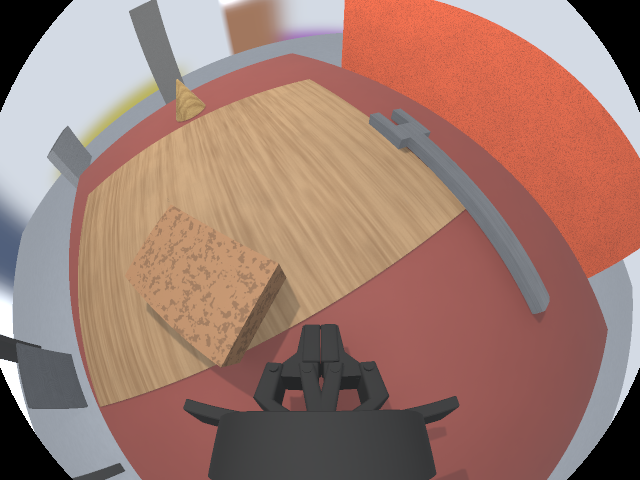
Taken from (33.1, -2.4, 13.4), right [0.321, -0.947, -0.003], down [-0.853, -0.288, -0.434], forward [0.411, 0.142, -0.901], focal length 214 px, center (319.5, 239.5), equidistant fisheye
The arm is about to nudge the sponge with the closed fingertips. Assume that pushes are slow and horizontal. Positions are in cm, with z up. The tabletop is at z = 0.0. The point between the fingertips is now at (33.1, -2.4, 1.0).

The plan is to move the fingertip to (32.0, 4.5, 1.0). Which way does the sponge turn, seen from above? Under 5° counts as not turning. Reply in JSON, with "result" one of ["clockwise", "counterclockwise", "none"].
{"result": "clockwise"}
